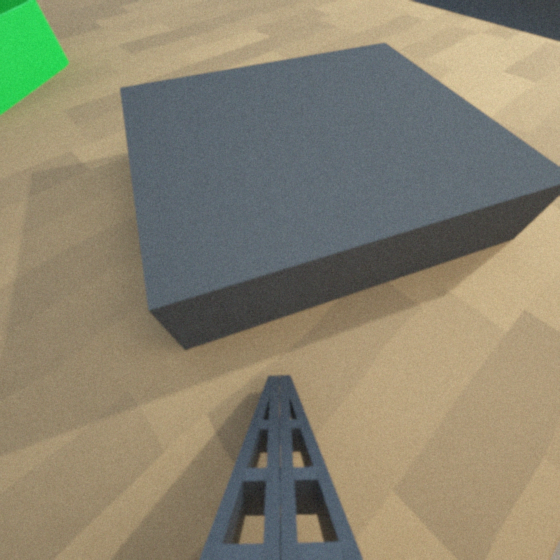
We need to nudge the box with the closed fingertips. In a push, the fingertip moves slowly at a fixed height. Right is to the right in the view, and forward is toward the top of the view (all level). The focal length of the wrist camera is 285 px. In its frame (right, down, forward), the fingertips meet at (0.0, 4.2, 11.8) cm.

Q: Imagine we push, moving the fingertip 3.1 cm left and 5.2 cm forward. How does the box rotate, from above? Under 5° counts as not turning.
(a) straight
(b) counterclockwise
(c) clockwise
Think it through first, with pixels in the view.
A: The push goes from (279, 380) to (220, 276).
In the view, it goes mostly up.
The center of mass is at (308, 160). Projected to the push's height, it's at (306, 183).
The push's line passes left of the center of mass.
Pushing up, left of the center of mass, turns it clockwise.
Answer: c

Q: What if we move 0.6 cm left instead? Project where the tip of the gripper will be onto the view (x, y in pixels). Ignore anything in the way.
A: (265, 380)

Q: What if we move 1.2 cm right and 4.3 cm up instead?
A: (319, 345)

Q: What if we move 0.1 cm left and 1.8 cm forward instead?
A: (276, 340)
